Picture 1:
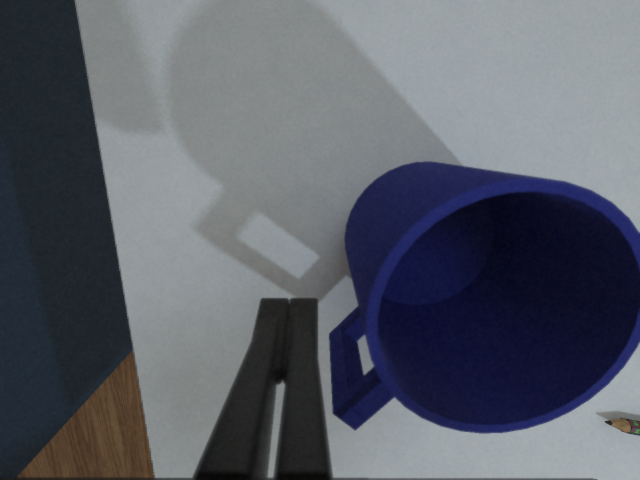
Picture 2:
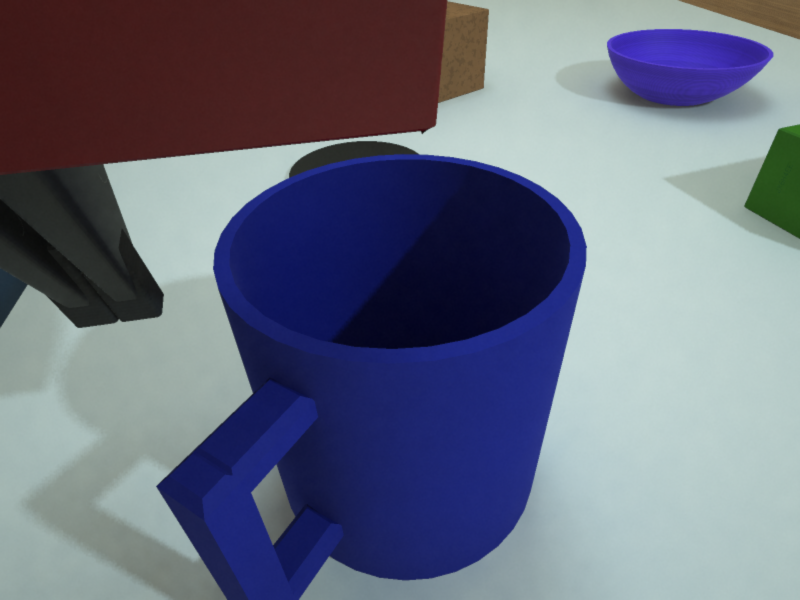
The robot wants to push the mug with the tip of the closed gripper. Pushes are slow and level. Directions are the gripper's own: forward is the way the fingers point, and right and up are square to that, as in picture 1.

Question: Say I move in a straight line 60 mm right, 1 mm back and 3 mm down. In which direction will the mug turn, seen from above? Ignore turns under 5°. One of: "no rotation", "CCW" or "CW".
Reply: no rotation

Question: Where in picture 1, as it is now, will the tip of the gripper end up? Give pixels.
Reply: (468, 313)

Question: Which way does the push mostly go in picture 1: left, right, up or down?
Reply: right

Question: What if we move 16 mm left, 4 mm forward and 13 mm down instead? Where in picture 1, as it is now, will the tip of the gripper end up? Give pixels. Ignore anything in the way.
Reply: (248, 322)

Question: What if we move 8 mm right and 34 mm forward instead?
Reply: (316, 247)
